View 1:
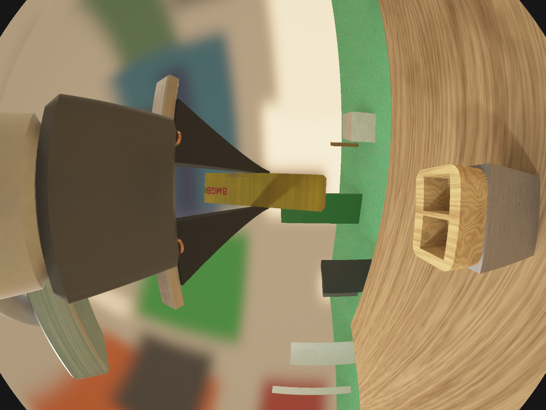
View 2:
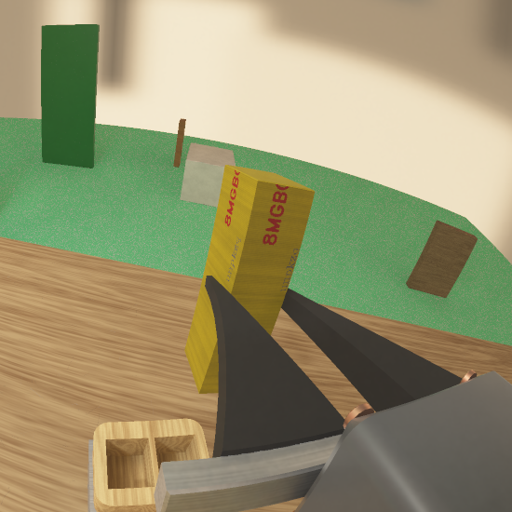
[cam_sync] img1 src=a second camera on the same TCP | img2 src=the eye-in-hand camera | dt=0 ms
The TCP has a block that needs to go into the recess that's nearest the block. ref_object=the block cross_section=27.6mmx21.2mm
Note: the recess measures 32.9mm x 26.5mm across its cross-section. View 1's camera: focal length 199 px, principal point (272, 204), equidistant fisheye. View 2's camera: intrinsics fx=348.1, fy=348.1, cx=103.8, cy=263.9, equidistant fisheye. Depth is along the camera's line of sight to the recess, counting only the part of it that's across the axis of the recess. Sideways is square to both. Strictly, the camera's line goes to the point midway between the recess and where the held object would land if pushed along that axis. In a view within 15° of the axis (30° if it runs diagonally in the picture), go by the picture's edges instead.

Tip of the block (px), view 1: (324, 193)
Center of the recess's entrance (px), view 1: (435, 193)
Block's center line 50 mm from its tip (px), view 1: (252, 189)
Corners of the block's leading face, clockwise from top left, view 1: (323, 174), (326, 177), (324, 207), (321, 211)
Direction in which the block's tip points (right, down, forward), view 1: [0.95, 0.07, -0.31]
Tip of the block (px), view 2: (214, 370)
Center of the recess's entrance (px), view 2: (179, 459)
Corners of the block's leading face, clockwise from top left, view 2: (184, 350), (227, 350), (246, 392), (198, 394)
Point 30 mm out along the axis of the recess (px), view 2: (191, 437)
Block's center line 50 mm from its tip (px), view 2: (247, 264)
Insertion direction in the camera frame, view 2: [-0.05, 0.82, 0.58]
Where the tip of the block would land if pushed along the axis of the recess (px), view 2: (175, 451)
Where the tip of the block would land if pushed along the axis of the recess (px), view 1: (431, 195)
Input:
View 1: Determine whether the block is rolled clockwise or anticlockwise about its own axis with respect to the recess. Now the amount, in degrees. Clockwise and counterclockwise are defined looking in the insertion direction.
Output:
Clockwise, 1°
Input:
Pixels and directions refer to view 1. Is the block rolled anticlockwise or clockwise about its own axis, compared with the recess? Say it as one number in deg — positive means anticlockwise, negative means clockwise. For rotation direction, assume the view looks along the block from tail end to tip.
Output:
-1
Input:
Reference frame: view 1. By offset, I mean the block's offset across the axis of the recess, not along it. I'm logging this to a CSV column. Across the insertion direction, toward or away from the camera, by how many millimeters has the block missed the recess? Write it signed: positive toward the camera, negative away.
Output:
-5.4
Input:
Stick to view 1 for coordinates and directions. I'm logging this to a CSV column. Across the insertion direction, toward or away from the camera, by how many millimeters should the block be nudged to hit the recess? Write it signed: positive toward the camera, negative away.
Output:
5.4
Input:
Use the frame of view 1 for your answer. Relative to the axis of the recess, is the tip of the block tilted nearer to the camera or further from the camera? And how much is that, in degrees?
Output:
Nearer, 10°
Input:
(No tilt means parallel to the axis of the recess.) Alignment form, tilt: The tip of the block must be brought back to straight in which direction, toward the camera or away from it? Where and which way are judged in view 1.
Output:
The tip must be brought back 10° away from the camera.
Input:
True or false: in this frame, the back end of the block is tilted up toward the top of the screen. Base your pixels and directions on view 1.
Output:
True
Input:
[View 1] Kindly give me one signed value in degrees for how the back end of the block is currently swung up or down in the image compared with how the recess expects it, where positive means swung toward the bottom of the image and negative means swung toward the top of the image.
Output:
-3°
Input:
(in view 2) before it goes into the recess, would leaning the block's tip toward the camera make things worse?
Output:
yes
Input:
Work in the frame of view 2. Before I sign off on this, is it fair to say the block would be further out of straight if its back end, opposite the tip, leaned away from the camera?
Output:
Yes
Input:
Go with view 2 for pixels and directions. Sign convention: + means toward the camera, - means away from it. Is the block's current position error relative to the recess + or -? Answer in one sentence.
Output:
The error is -.
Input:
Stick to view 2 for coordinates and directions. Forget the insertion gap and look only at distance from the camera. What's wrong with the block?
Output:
Too far from the camera.
